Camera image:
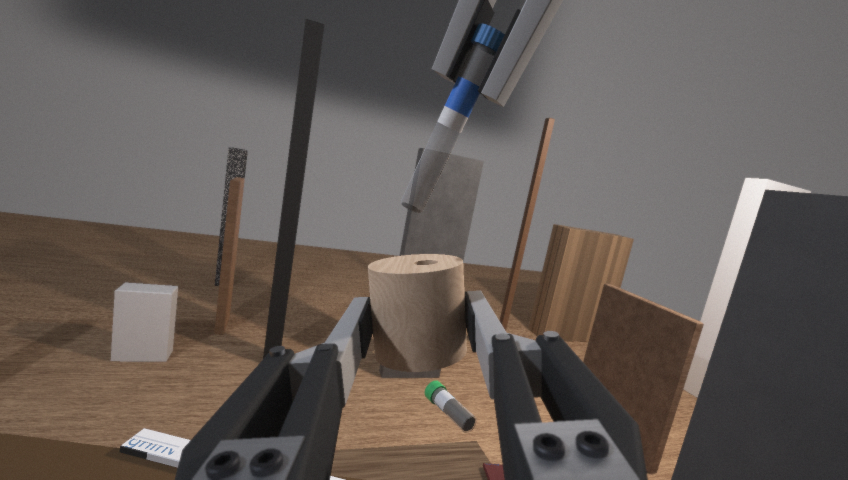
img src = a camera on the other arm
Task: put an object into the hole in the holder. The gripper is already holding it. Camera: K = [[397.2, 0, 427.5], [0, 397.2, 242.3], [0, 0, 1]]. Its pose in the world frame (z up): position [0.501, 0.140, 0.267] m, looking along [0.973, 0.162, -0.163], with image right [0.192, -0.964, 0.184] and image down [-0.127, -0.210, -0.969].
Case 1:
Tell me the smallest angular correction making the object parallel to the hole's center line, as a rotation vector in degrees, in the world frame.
[-30, 4, -2]
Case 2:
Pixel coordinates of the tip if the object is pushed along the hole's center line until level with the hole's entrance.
(414, 265)
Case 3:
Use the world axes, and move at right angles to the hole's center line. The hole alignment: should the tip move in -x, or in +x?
+x
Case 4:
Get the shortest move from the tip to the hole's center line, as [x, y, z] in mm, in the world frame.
[5.4, -3.7, 1.1]
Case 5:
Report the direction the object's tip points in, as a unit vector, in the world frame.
[0.10, 0.28, -0.95]
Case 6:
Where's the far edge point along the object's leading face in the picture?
(412, 205)
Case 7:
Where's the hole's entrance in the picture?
(425, 262)
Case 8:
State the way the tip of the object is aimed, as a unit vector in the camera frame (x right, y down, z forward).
[-0.43, 0.85, 0.30]
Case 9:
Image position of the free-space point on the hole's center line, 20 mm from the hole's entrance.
(423, 217)
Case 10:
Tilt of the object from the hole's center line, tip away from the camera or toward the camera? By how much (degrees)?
Away, 12°
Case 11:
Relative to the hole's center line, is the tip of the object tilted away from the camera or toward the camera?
Away
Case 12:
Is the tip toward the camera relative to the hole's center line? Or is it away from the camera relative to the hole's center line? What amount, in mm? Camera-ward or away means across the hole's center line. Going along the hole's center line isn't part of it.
Can't tell exactly from this view: somewhere between 13.0 mm toward and 3.0 mm toward. I'd look again from closer, or from another side.
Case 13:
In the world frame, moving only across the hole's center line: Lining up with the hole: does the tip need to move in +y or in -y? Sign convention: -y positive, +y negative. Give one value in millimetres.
3.7
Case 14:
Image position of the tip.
(411, 207)
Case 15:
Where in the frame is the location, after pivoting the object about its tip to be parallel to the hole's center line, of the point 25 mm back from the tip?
(407, 146)
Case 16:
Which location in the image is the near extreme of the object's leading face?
(410, 210)
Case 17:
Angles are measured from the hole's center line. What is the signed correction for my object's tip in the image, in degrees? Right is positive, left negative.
28°
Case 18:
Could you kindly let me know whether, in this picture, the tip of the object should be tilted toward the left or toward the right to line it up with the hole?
The tip should be tilted toward the right.
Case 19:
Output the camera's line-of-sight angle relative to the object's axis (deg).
76°
